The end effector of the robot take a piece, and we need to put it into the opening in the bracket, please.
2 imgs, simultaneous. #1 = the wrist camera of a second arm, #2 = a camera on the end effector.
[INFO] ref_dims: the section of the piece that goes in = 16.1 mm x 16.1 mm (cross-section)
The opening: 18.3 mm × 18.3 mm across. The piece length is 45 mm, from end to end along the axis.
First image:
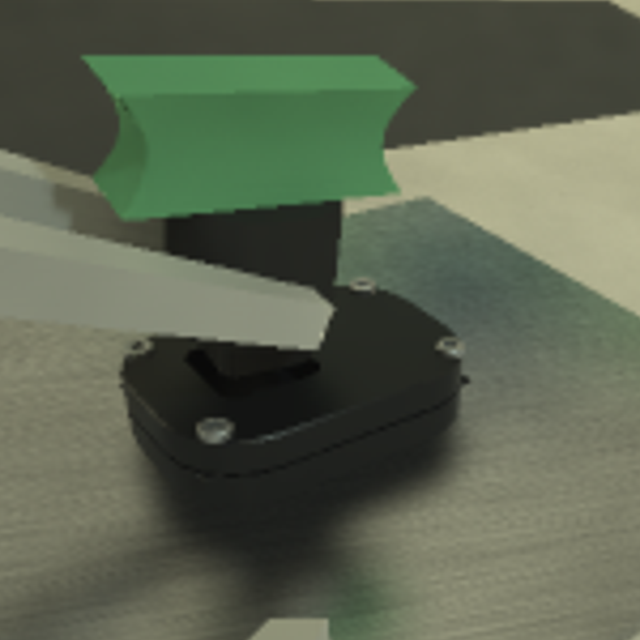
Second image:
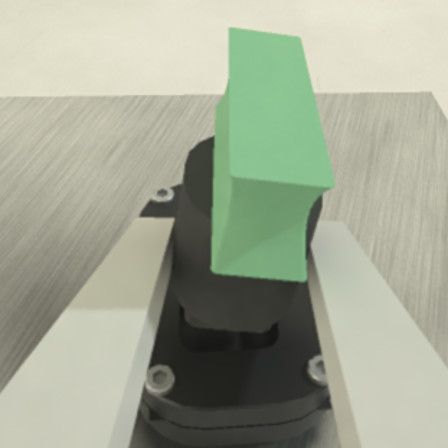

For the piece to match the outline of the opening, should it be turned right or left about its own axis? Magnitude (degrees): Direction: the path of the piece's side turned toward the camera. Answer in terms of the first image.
4.3° right
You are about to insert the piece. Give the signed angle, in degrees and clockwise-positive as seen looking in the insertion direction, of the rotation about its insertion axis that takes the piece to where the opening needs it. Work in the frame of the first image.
-4.3°
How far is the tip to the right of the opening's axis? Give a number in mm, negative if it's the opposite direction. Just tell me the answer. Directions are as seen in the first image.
0
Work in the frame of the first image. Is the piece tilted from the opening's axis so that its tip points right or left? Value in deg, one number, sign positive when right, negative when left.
-6.5
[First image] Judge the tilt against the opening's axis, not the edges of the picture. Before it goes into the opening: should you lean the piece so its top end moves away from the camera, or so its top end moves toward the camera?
away
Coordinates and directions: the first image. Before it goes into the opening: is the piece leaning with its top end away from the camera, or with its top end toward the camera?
toward
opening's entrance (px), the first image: [252, 362]
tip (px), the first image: [250, 344]
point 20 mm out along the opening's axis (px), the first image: [240, 252]
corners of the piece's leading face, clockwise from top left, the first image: [188, 328], [273, 313], [312, 361], [225, 379]
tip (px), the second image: [227, 296]
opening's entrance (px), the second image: [227, 307]
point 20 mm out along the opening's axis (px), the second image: [231, 236]
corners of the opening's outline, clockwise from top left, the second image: [178, 271], [268, 267], [281, 347], [179, 353]
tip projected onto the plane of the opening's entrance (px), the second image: [227, 307]
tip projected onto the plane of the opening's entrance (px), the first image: [252, 362]
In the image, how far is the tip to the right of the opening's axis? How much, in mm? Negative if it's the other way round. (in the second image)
0
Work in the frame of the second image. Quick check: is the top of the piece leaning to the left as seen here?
No.
